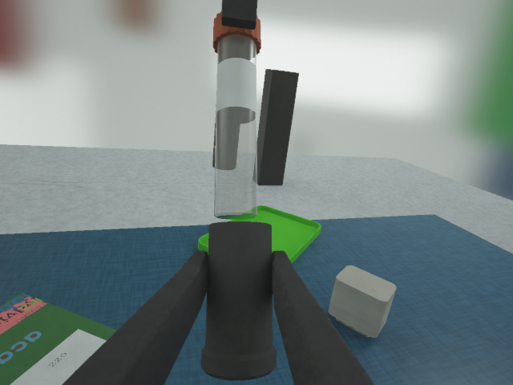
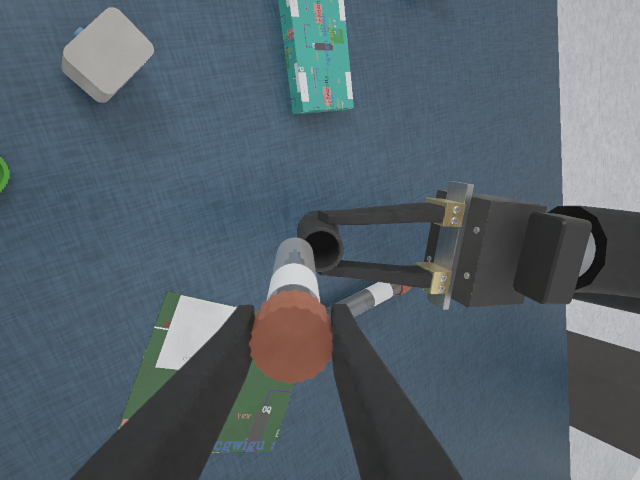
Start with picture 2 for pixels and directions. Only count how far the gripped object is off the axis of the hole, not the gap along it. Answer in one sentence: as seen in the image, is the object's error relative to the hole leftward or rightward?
Its error is leftward.
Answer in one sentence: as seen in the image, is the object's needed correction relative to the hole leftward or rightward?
Its needed correction is rightward.
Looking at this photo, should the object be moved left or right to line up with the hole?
It should be moved right.
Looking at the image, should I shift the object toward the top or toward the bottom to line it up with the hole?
Shift it toward the top of the image.
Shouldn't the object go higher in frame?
Yes
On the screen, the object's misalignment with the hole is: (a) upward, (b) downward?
(b) downward
